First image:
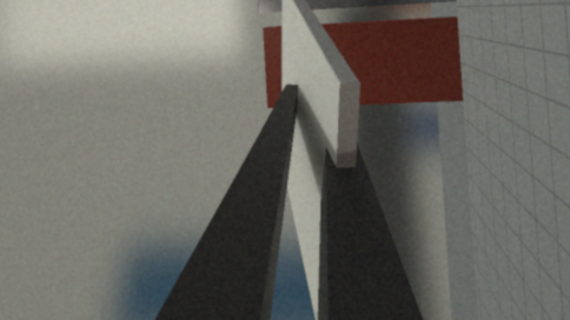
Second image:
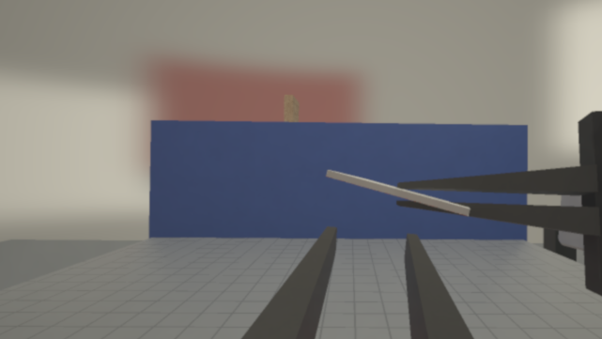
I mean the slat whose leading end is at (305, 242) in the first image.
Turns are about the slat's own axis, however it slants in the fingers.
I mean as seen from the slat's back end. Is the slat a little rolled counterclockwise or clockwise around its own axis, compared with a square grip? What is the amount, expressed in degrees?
counterclockwise, 14°
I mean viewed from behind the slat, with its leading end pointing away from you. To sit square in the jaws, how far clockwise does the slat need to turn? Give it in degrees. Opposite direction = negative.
14
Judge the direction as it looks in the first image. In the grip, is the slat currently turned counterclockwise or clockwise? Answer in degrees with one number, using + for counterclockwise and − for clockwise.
14
